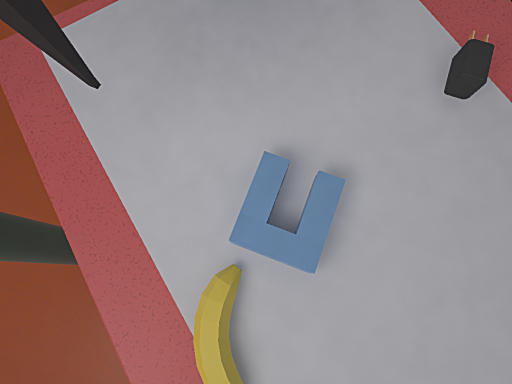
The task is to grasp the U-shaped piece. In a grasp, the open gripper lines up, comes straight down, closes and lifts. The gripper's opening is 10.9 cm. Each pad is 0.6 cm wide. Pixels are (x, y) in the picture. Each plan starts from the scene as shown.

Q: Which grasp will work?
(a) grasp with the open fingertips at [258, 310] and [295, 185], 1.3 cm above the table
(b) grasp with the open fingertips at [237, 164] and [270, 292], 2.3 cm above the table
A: (a)
